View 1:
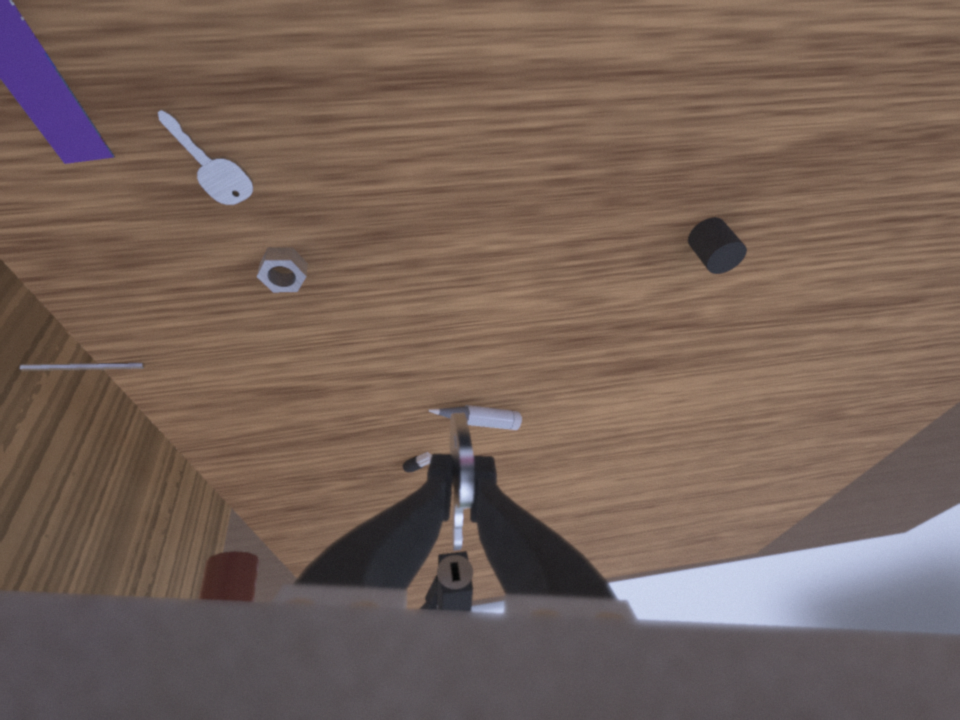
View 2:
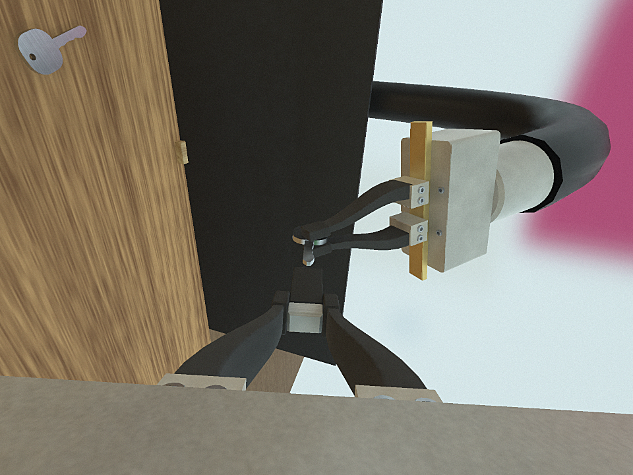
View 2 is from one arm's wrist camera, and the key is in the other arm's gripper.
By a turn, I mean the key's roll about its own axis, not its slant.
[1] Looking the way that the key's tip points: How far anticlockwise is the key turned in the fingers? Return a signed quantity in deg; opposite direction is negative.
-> 10
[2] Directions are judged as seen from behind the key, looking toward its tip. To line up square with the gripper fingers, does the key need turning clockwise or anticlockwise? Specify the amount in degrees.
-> clockwise, 10°
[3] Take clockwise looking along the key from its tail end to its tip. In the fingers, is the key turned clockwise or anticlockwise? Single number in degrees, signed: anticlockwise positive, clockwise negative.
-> 10
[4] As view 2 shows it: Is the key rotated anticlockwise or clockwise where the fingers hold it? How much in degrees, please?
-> clockwise, 10°
